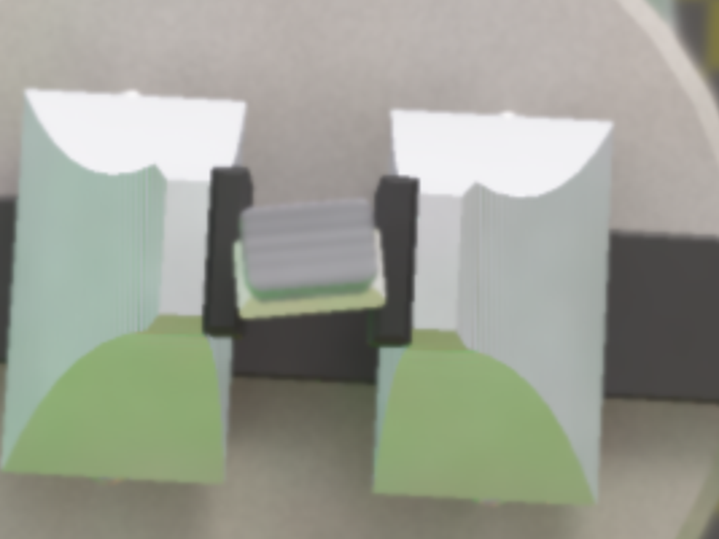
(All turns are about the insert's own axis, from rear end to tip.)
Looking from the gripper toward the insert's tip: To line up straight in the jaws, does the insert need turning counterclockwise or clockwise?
Counterclockwise
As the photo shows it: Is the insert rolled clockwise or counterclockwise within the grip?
Counterclockwise
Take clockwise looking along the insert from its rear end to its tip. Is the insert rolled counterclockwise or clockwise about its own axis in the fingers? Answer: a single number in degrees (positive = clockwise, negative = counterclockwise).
8
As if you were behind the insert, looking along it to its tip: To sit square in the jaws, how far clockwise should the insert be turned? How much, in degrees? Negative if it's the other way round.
-8
